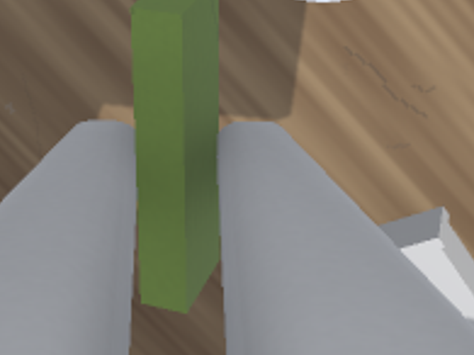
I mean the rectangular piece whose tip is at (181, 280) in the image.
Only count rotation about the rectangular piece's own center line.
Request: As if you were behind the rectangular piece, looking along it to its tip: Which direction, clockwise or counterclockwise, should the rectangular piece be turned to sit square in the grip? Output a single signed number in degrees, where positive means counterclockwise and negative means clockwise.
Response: 21
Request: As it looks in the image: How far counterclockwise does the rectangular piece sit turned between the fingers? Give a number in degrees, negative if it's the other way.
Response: -21
